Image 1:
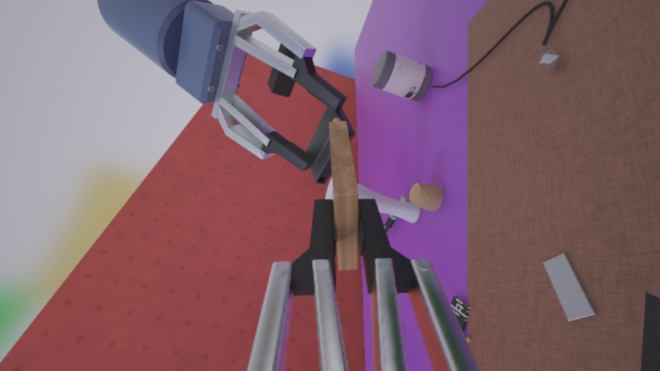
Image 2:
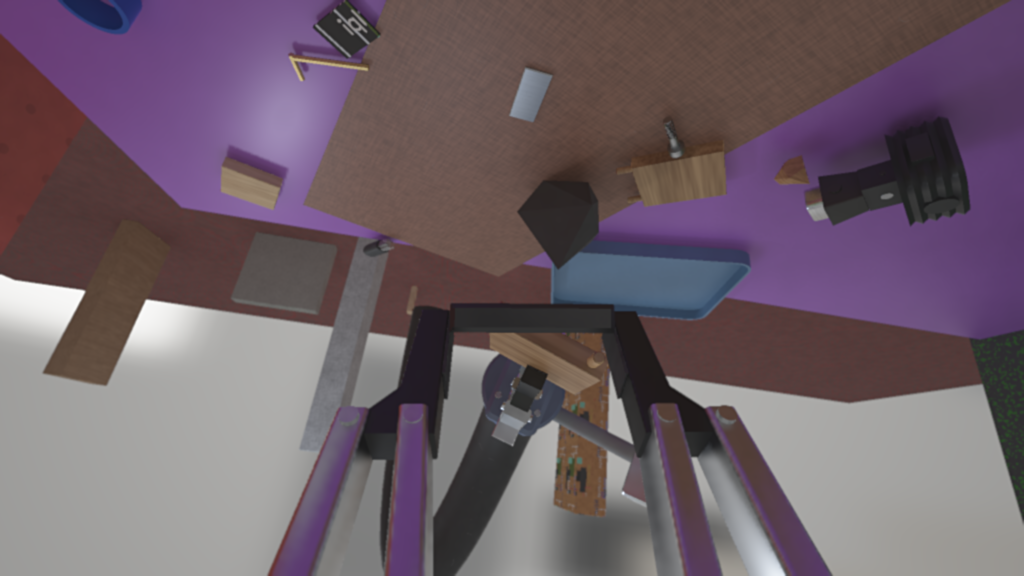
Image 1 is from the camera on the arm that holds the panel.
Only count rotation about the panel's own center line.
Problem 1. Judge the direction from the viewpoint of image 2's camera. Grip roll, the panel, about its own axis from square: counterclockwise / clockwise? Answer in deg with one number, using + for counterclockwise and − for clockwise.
-4
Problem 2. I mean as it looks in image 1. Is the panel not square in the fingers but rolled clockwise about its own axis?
no
